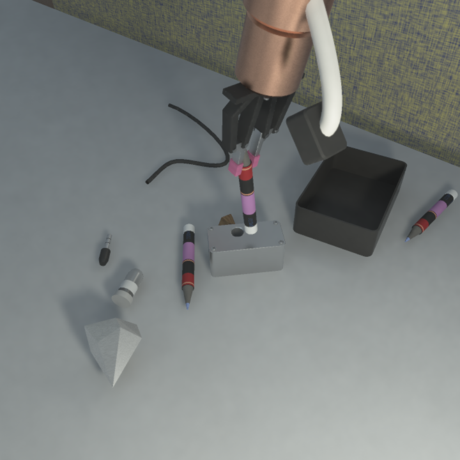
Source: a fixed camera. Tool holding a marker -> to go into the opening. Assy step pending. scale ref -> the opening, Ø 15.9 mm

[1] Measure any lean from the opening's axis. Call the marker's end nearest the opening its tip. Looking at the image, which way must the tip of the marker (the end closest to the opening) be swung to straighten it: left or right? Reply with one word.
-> left
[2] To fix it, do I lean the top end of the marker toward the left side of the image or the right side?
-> Right side
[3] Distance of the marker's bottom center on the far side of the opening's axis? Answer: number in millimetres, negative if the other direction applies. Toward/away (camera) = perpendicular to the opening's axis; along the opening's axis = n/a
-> -13.4
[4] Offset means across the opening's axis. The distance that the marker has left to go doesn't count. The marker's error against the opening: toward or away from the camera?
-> Toward
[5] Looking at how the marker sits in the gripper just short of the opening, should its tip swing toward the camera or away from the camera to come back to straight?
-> Its tip should swing 5° toward the camera.
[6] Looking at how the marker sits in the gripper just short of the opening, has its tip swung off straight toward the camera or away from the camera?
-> Its tip has swung 5° away from the camera.
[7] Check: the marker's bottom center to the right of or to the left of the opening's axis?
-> Right
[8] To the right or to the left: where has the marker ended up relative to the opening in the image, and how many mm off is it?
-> To the right, 16.9 mm
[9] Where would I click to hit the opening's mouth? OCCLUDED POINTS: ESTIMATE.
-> [237, 231]
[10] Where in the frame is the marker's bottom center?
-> [251, 229]
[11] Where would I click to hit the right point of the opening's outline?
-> [243, 231]
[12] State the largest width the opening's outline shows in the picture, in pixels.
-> 13 px
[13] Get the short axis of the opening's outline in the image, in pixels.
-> 9 px
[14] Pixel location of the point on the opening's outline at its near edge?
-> [237, 236]
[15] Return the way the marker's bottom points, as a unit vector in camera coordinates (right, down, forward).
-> [0.09, 0.65, 0.75]
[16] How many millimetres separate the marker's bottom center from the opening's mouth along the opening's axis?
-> 16.4 mm
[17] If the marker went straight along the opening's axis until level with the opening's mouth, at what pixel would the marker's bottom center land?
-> [250, 239]
